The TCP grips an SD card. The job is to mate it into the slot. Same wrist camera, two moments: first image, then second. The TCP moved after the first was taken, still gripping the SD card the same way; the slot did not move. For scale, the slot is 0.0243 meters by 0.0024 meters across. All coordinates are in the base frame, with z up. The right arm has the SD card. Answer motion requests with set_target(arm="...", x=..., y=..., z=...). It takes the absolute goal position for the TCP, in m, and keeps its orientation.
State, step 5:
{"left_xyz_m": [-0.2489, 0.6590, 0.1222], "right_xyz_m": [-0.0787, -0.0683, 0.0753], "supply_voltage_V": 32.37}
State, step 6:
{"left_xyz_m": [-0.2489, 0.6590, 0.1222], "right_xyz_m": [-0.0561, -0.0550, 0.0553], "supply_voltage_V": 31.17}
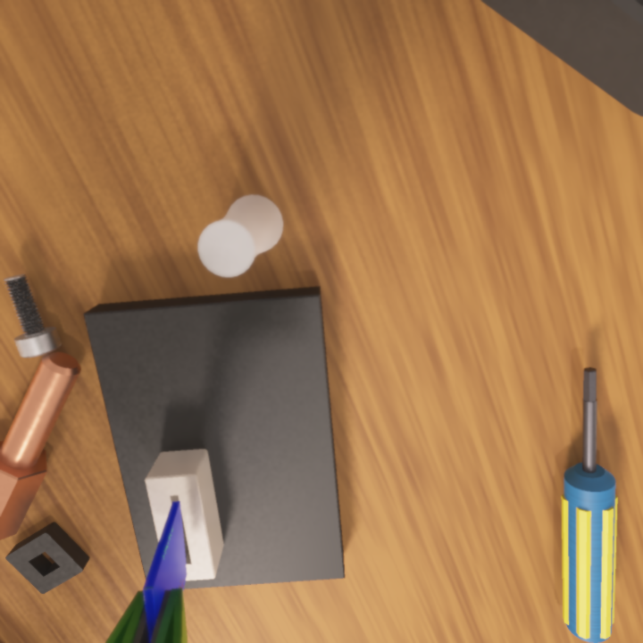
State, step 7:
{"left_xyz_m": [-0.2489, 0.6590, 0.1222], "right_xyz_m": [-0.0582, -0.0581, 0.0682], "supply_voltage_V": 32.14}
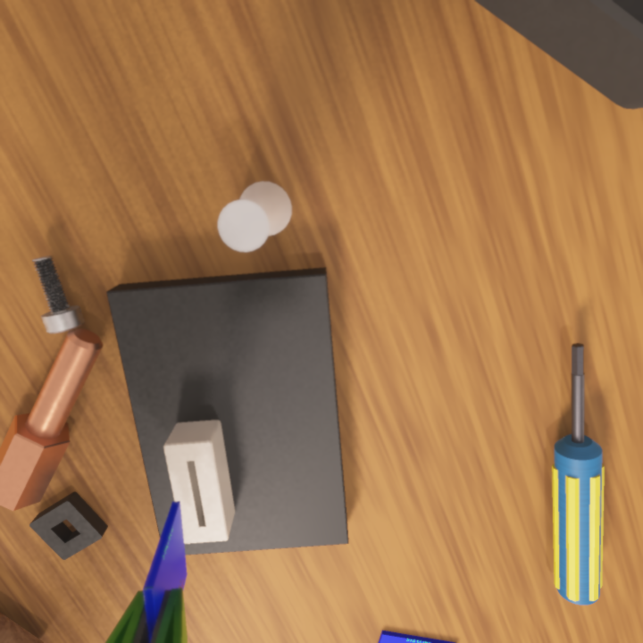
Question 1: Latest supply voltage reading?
32.14 V
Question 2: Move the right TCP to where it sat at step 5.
set_target(arm="right", x=-0.0787, y=-0.0683, z=0.0753)
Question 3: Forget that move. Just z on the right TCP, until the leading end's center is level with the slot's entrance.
set_target(arm="right", x=-0.0582, y=-0.0581, z=0.0484)
